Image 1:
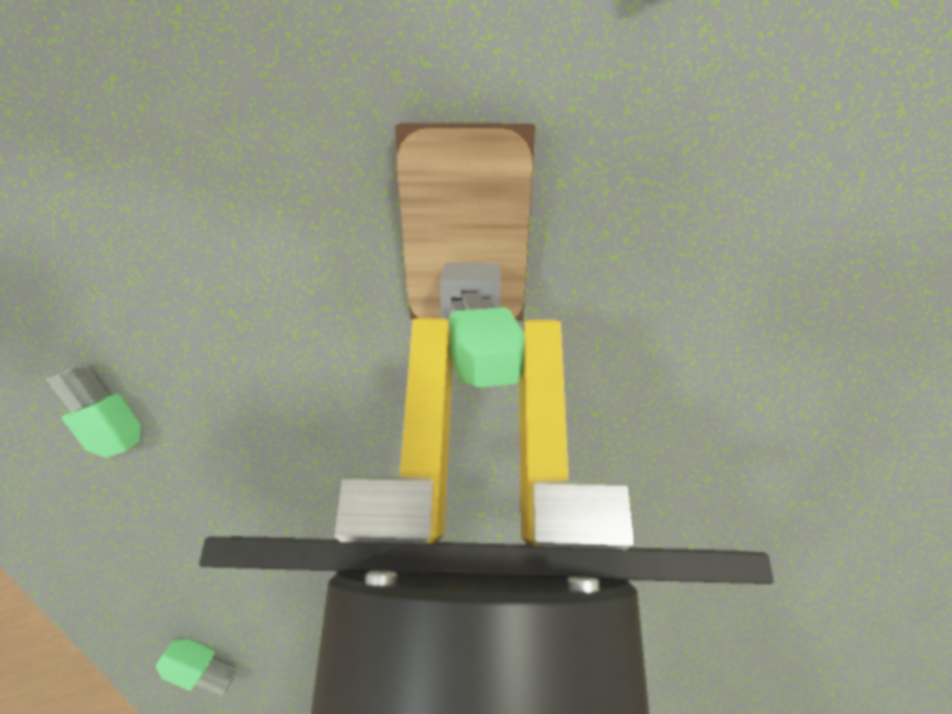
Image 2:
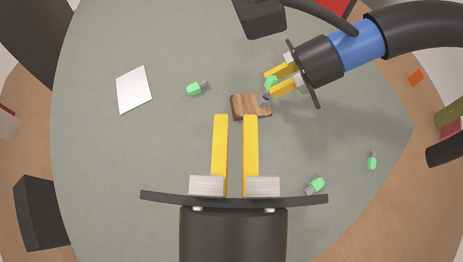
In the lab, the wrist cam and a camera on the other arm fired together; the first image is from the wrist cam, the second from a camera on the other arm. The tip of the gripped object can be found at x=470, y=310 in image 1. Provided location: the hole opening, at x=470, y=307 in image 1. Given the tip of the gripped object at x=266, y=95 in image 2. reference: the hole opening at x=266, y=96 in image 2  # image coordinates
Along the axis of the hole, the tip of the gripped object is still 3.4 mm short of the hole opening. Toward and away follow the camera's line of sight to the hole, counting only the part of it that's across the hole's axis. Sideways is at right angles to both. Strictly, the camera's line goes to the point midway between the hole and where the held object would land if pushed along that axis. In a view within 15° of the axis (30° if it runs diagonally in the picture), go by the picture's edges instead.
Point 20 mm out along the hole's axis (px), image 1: x=467, y=337
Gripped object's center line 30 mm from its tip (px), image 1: x=491, y=356
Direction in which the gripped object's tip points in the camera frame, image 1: [-0.18, -0.48, 0.86]
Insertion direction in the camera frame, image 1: [0.03, -0.51, 0.86]
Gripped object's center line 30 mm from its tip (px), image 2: x=272, y=80
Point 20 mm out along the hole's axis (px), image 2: x=271, y=89
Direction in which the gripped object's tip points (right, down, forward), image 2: [-0.15, 0.54, 0.83]
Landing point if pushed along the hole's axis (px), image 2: x=265, y=96
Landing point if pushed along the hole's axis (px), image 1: x=471, y=305
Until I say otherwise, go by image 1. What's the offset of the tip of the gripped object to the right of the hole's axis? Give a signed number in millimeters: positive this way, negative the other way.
0.2
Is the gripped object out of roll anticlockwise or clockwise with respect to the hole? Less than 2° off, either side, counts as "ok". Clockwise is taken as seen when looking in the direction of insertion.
ok
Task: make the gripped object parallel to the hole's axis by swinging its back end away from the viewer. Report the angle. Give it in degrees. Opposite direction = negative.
2
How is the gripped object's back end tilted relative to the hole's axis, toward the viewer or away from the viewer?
Toward
